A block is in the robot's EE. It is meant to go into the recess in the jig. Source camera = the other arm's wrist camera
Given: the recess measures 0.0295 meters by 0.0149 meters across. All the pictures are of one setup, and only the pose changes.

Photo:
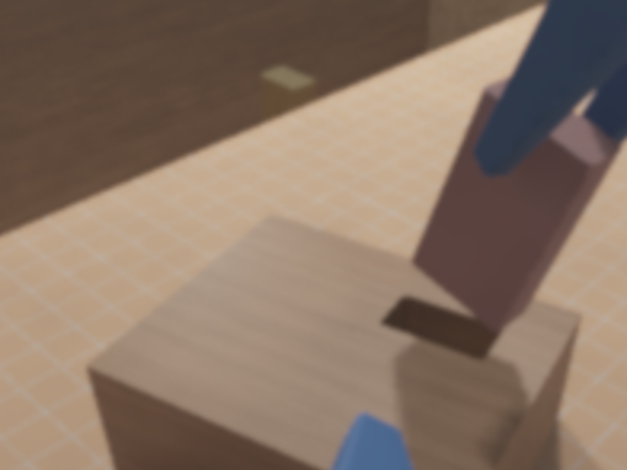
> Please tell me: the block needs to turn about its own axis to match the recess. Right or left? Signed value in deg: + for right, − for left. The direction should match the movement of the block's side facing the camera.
+12
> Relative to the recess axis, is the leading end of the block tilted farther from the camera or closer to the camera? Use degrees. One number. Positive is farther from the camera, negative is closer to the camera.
+5

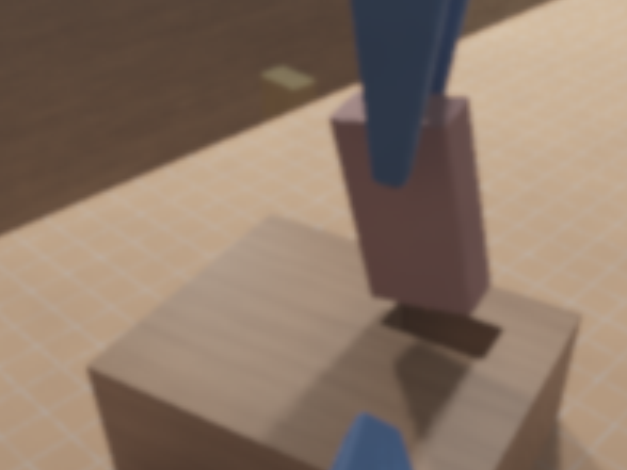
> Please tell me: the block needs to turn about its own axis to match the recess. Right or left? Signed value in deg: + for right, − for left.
-1
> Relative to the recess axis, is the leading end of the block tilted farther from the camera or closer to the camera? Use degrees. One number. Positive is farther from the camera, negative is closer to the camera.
+1

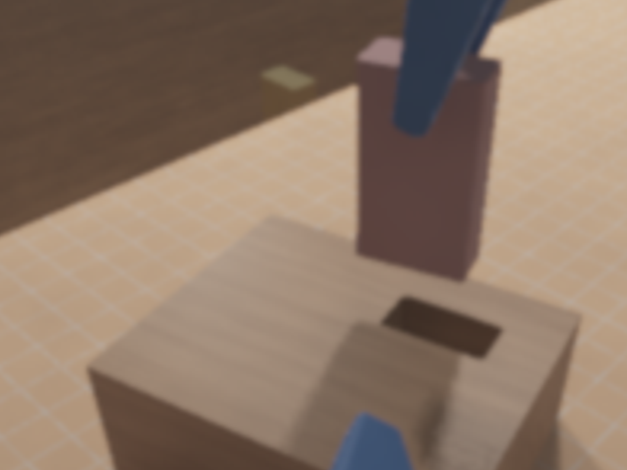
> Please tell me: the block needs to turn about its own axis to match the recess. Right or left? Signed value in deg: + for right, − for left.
-6
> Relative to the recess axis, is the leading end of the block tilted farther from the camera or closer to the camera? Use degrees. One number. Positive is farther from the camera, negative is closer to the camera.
0

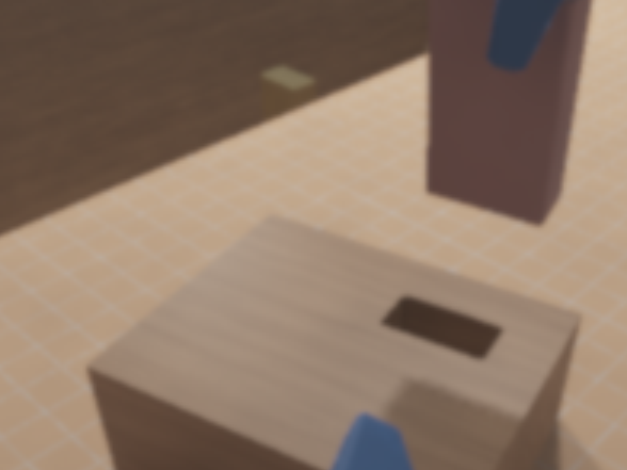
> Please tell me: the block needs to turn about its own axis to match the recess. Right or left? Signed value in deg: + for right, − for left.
0
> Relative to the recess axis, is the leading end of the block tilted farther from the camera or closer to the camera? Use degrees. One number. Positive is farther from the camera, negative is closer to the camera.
+6

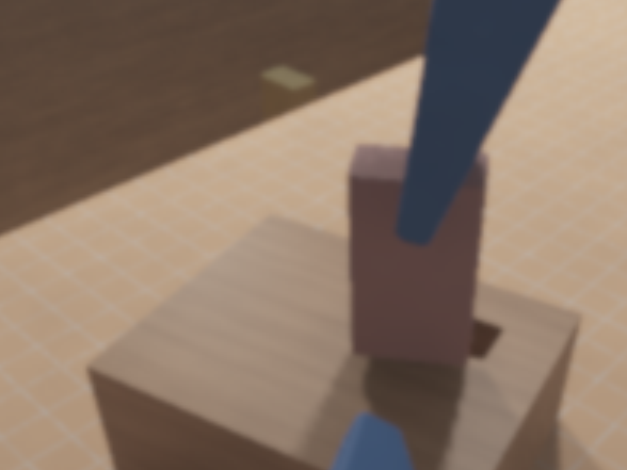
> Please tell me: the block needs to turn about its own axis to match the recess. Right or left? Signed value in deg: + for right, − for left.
-20
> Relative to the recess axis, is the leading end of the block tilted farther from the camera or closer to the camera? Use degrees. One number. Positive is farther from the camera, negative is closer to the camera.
+2

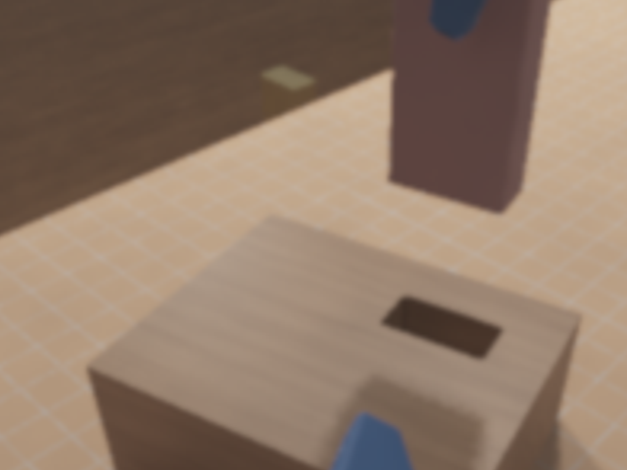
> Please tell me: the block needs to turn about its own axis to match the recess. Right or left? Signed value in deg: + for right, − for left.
0
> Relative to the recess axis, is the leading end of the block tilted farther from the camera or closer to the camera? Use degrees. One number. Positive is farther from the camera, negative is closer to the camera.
0
